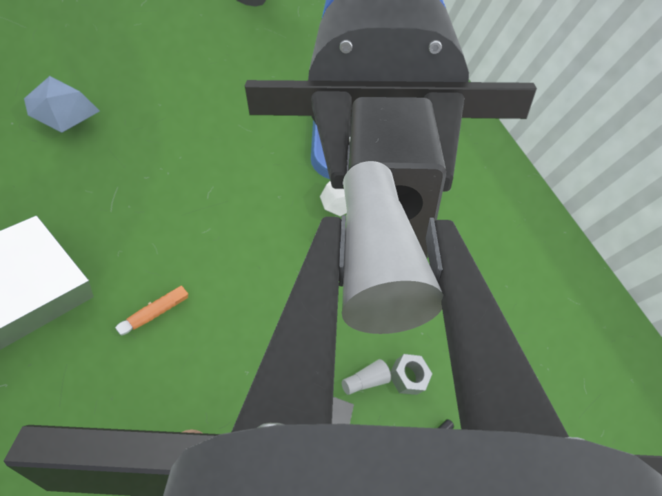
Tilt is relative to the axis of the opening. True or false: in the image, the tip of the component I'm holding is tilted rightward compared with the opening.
False
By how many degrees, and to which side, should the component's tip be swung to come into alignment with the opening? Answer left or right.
8 degrees, right
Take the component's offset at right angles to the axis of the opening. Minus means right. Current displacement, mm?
8.5 mm
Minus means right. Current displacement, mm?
8.5 mm
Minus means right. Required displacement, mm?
-8.5 mm
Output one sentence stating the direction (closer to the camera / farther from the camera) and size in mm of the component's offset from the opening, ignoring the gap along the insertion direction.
The component is 10.5 mm closer to the camera.
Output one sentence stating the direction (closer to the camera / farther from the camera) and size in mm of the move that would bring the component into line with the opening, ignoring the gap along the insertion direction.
Move it 10.5 mm farther from the camera.
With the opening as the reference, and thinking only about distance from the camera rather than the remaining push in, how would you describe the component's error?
Closer to the camera than the target
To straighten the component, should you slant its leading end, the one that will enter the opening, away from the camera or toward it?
away
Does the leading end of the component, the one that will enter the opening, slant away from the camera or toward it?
toward
